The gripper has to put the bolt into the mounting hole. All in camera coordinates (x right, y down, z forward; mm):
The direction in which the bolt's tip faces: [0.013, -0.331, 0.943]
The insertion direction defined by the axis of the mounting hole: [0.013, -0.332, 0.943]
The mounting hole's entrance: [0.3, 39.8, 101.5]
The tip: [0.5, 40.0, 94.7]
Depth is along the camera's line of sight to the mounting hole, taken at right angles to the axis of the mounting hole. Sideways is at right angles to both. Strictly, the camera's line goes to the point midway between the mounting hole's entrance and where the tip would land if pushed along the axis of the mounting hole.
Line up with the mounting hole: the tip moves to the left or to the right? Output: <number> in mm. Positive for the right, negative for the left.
-0.3
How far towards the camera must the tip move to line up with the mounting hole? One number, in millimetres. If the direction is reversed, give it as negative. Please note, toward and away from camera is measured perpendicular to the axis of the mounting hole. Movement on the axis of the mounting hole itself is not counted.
-2.1
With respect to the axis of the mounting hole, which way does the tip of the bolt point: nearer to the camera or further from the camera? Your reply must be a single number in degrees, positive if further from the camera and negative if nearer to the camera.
0
